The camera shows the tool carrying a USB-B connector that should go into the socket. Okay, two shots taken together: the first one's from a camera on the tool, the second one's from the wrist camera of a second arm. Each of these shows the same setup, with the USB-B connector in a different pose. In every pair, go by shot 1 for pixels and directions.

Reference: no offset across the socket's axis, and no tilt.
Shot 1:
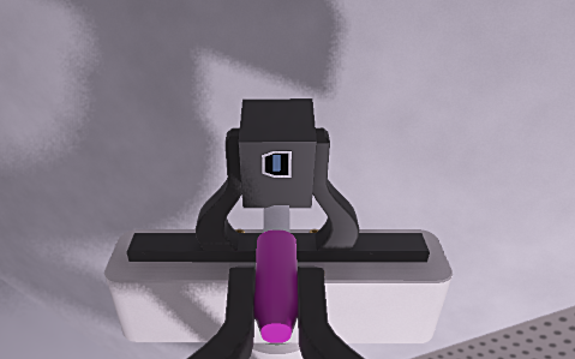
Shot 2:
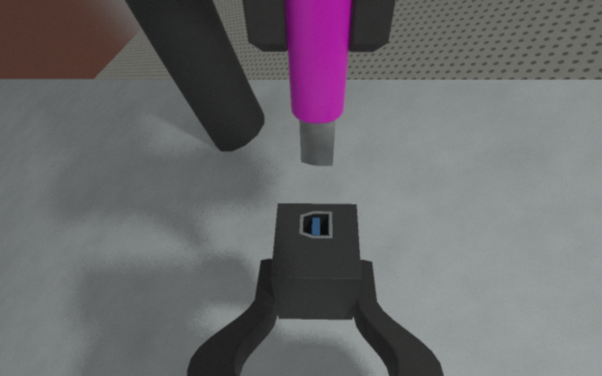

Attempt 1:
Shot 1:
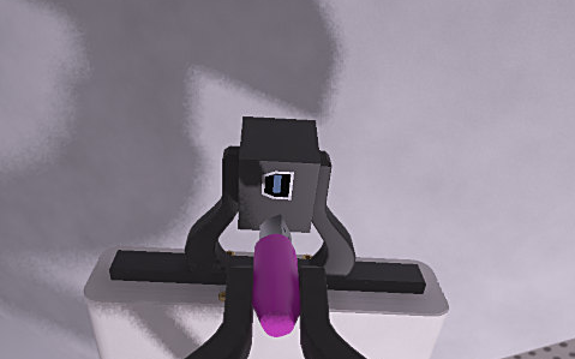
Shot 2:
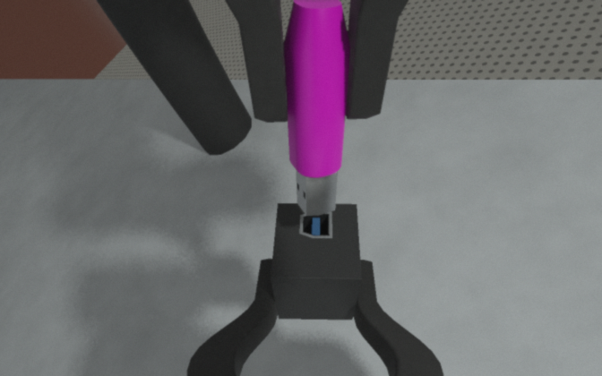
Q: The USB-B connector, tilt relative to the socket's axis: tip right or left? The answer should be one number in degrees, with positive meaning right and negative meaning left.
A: -1
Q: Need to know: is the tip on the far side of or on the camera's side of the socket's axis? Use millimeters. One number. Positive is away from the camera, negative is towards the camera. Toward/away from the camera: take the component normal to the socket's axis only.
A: 5.6
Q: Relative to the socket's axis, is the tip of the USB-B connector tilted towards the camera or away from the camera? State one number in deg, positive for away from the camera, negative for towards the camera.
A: 8
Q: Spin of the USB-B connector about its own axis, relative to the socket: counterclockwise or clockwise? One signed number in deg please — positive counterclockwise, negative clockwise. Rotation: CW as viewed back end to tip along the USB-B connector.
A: 27
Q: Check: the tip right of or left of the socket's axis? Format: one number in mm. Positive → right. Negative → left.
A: -0.8
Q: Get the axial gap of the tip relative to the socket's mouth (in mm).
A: 13.9 mm
